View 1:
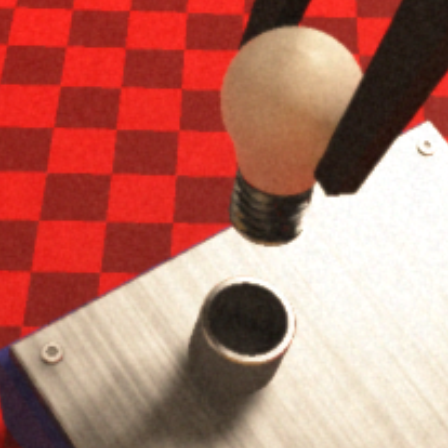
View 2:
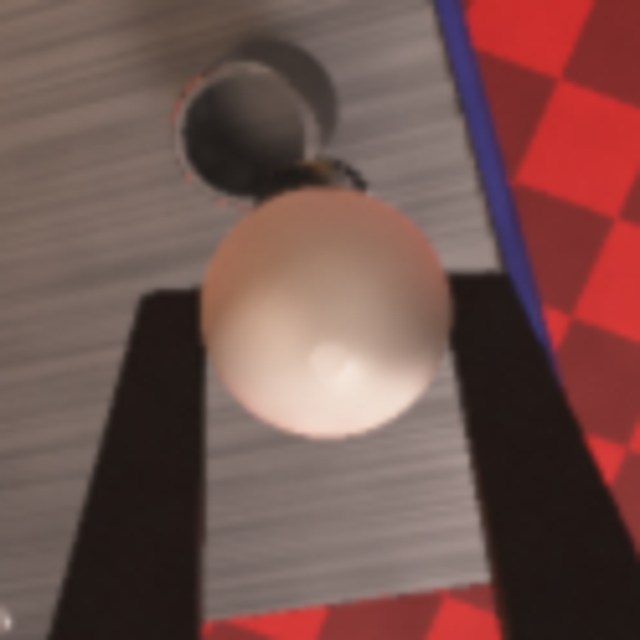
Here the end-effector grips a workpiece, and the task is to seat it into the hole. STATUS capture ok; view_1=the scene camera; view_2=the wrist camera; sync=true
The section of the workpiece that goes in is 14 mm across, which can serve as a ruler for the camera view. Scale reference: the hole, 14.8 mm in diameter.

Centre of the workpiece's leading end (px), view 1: (266, 218)
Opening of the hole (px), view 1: (248, 318)
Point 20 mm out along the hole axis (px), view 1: (270, 267)
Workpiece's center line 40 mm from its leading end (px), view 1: (305, 49)
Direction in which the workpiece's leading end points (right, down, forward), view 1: [-0.17, 0.68, 0.72]
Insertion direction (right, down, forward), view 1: [-0.22, 0.51, 0.83]
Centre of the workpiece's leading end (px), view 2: (314, 214)
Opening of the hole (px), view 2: (243, 137)
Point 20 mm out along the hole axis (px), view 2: (204, 183)
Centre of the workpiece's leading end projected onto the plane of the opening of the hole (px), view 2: (338, 176)
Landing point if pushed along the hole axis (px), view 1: (250, 259)

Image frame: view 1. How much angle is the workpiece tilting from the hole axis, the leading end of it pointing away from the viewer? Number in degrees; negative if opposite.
-10

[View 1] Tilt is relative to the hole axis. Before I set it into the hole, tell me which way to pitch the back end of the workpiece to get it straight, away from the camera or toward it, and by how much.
Toward the camera by 10°

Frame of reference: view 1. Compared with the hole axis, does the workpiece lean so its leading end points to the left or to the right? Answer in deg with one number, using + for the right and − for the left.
6

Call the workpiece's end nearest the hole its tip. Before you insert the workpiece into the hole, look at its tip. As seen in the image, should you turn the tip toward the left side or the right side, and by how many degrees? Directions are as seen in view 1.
The left side, 6 degrees

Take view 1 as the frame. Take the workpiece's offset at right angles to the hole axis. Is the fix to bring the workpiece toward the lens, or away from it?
Toward the lens, 11 mm.
